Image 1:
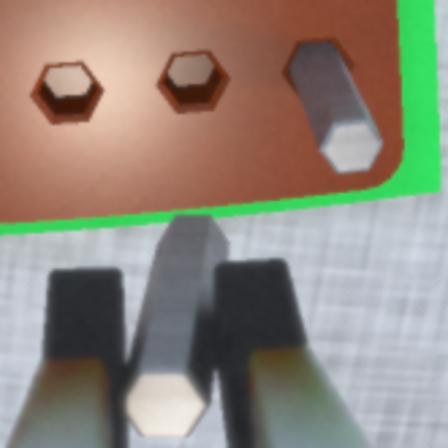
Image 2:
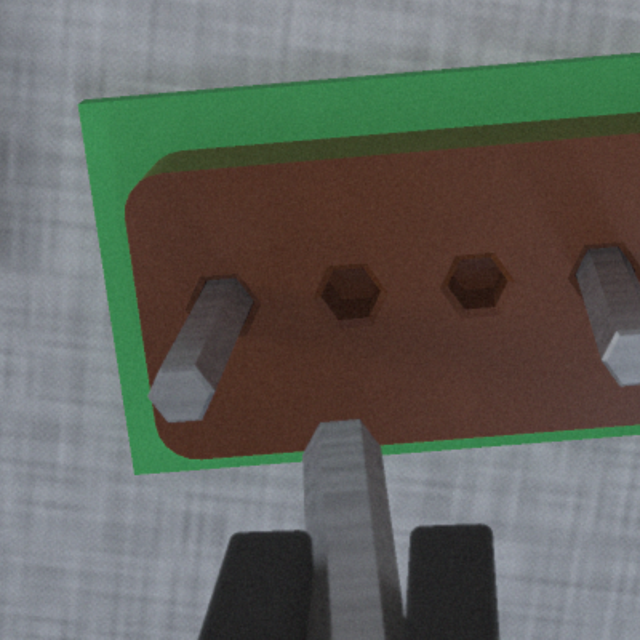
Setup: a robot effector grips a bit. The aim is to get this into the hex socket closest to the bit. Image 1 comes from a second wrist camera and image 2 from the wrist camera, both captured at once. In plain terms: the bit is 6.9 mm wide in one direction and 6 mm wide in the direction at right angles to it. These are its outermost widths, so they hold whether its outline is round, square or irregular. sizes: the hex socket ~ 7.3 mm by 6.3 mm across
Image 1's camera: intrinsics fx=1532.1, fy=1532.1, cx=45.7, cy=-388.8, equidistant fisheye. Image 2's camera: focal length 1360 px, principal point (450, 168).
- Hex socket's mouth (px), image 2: (350, 296)
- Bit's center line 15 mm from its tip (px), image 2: (349, 546)
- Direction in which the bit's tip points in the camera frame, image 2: [-0.12, -0.31, 0.94]
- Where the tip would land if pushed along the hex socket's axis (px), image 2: (370, 287)
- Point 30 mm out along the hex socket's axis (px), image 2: (329, 395)
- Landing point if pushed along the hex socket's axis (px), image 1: (173, 91)
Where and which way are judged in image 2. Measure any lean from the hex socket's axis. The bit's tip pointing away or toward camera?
toward
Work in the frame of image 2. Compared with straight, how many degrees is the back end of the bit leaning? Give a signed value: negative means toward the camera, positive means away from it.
+3°
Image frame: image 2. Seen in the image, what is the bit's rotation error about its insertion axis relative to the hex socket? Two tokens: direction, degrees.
clockwise 3
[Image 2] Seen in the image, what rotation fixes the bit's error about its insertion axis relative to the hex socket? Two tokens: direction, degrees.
anticlockwise 3
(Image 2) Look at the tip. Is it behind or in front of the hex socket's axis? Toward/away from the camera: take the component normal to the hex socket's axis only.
In front
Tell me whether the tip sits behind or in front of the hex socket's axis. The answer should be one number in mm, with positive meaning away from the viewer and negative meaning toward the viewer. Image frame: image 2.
-2
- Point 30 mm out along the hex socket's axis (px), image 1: (209, 175)
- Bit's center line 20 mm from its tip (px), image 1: (178, 325)
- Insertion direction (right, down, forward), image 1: [0.04, -0.02, 1.00]
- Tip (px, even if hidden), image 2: (341, 449)
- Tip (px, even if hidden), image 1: (193, 242)
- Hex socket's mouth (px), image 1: (193, 82)
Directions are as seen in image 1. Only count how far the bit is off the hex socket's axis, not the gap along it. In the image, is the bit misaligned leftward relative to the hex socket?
Yes
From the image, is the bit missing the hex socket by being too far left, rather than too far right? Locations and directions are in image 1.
Yes
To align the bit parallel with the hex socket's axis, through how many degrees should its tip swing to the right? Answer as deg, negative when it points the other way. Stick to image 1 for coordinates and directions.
-6
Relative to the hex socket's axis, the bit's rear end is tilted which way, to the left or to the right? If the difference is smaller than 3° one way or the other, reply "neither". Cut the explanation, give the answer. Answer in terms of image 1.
Left
